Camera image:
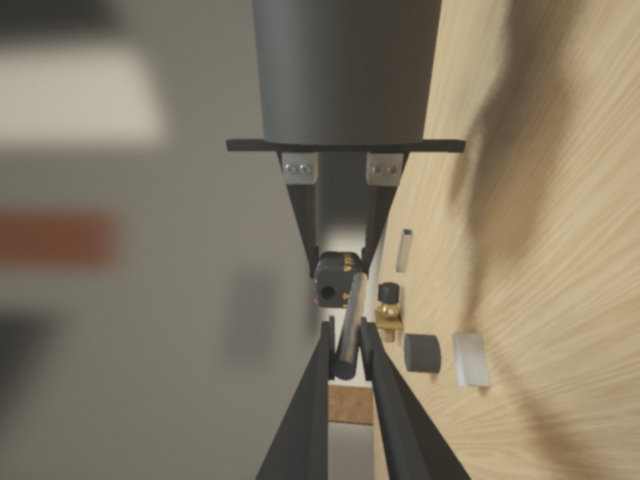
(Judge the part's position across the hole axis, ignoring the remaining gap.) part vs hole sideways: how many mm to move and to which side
19.0 mm, left
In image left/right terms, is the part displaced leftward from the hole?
No
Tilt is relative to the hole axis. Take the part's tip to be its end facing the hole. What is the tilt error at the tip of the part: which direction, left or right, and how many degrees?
Right, 6.6°
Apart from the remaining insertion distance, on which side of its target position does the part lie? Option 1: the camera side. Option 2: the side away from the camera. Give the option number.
1
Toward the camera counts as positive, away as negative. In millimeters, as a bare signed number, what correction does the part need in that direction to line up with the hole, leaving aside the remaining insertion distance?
-10.8
